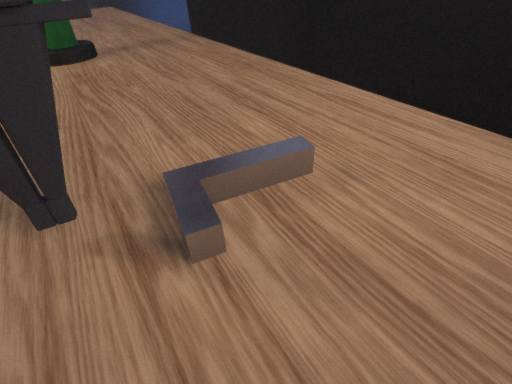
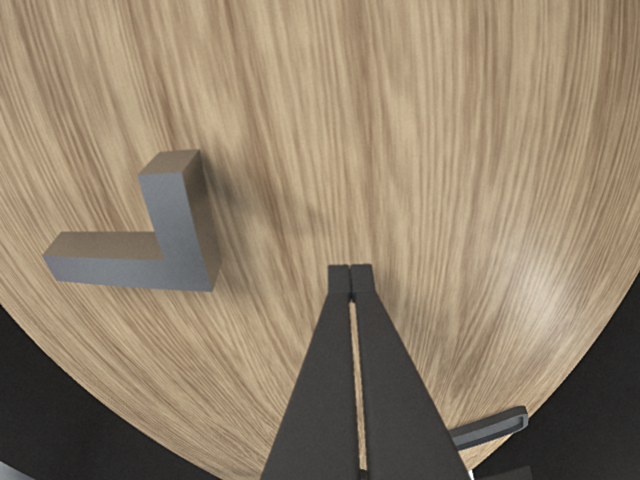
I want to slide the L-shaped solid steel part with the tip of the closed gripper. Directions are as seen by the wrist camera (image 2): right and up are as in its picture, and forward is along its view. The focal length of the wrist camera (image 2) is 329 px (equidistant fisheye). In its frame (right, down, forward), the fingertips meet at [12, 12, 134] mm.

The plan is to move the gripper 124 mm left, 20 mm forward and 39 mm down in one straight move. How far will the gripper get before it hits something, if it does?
All the way
